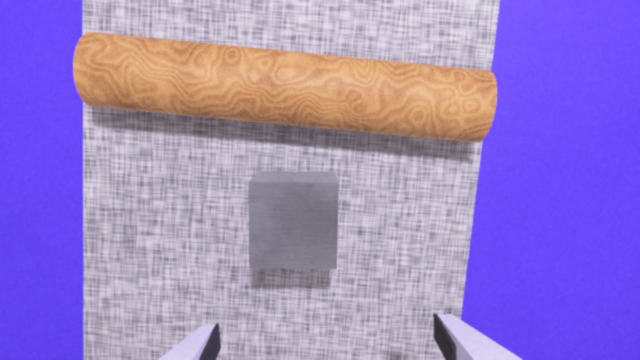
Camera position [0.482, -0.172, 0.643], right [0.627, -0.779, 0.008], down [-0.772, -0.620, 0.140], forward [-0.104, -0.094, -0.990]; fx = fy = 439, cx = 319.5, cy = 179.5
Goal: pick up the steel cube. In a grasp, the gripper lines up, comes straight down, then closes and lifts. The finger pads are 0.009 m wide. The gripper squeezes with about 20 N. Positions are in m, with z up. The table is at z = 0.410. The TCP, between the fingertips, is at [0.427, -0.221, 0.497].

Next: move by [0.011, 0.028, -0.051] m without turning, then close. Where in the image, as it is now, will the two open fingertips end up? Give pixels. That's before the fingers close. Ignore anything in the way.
[209, 228] and [373, 220]

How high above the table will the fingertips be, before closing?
0.036 m

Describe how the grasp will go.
It's held firmly, and lifts cleanly.

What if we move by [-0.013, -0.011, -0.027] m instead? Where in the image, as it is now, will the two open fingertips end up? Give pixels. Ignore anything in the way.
[236, 341] and [415, 332]

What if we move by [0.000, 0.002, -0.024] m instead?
[229, 304] and [414, 295]

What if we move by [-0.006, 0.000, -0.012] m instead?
[217, 332] and [414, 323]

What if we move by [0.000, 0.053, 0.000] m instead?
[95, 244] and [315, 233]

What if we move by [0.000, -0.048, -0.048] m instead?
[324, 345] and [484, 338]

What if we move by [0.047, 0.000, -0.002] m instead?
[302, 233] and [520, 223]
